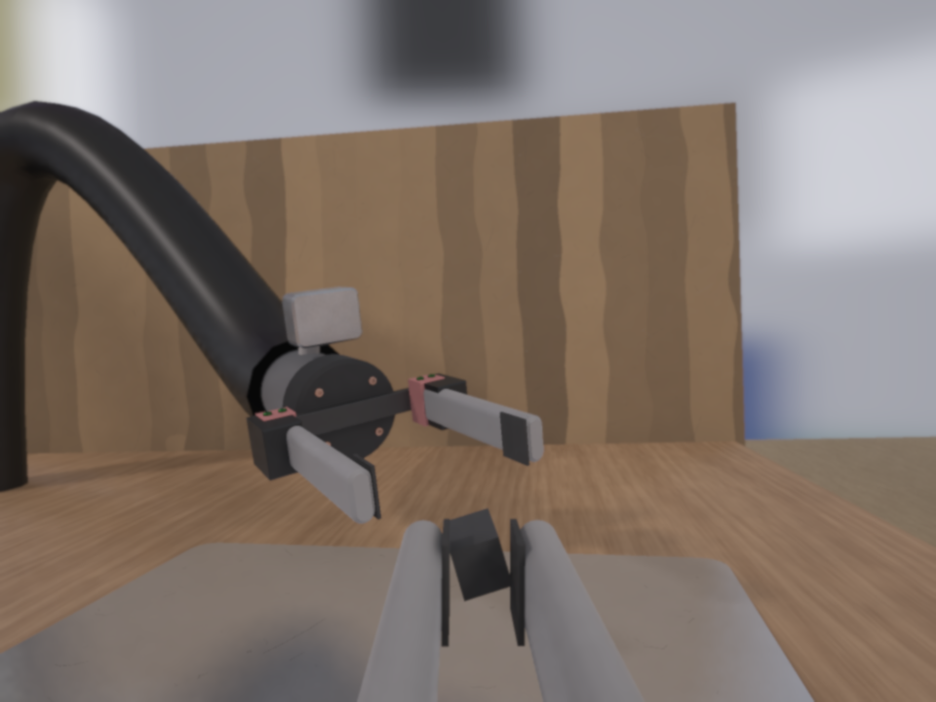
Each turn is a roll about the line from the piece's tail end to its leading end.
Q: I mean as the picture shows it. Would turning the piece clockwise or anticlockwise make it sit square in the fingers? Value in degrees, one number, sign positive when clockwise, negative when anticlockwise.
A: 17

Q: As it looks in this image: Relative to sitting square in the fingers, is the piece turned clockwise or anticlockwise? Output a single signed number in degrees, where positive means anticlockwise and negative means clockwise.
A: 17

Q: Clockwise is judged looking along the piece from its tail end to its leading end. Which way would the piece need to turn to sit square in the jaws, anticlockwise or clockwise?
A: clockwise

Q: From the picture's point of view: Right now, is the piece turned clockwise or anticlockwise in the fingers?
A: anticlockwise
